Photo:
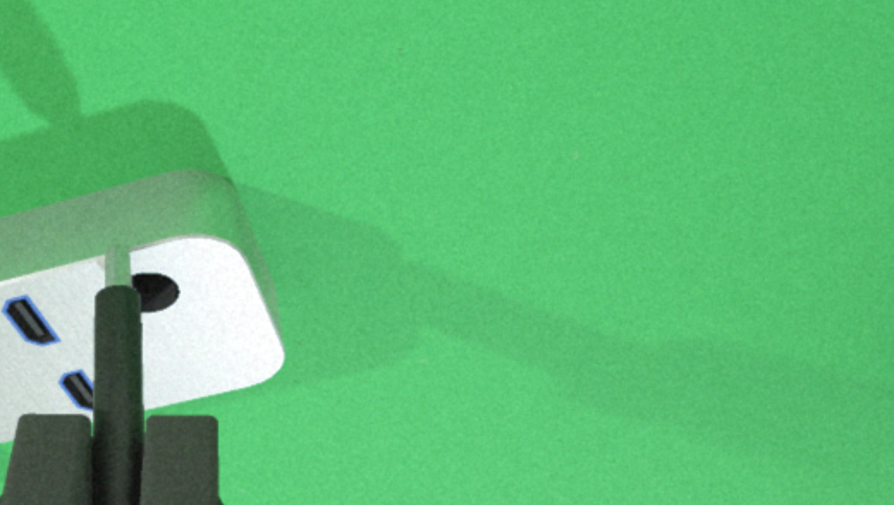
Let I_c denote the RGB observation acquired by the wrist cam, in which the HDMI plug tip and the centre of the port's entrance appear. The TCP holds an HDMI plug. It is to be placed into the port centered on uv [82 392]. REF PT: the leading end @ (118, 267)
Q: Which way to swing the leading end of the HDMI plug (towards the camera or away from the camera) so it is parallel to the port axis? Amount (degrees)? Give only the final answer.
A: away, 6 degrees
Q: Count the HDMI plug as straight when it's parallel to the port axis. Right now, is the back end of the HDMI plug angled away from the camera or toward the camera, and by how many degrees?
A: Away from the camera, 6 degrees
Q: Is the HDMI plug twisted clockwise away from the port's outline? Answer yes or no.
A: Yes
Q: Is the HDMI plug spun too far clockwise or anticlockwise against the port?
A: clockwise
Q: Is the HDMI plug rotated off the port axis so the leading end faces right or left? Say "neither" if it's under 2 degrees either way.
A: neither
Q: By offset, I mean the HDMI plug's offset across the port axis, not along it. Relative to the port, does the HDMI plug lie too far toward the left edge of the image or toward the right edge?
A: It lies too far toward the right edge.
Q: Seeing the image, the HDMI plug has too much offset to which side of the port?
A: The right
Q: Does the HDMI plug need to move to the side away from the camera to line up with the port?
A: Yes
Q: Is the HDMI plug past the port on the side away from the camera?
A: No
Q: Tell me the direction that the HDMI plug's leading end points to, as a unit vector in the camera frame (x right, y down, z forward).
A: [-0.06, -0.82, 0.57]
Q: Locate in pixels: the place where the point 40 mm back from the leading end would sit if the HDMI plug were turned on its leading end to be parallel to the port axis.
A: (121, 461)
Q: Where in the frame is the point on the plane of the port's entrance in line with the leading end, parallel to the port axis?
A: (118, 259)
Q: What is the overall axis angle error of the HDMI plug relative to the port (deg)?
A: 6 degrees
